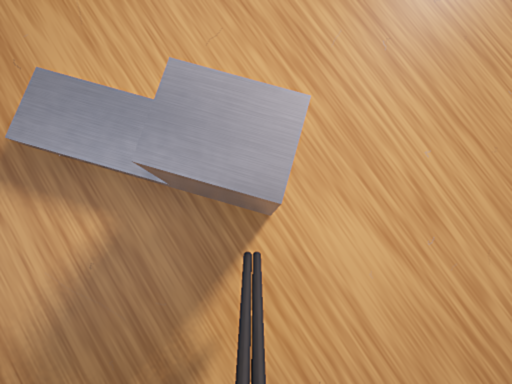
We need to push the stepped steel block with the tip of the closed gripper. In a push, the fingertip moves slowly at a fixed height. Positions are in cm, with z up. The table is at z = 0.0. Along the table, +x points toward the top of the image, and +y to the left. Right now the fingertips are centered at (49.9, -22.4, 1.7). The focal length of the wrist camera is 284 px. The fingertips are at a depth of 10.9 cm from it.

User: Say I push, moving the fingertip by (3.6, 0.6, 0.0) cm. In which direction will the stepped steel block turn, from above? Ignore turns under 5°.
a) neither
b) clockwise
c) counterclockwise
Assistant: c

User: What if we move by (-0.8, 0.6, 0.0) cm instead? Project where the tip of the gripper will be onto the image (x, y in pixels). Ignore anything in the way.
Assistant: (236, 293)
